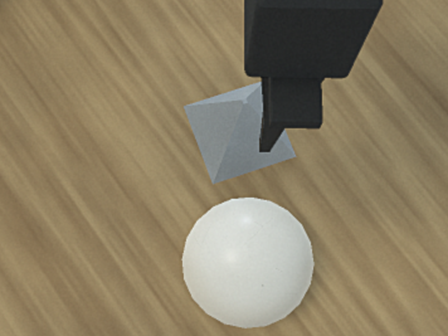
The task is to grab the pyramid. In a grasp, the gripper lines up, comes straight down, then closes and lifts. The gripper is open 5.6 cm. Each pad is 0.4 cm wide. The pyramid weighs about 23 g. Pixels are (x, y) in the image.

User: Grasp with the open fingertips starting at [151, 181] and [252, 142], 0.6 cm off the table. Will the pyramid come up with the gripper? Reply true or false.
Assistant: false
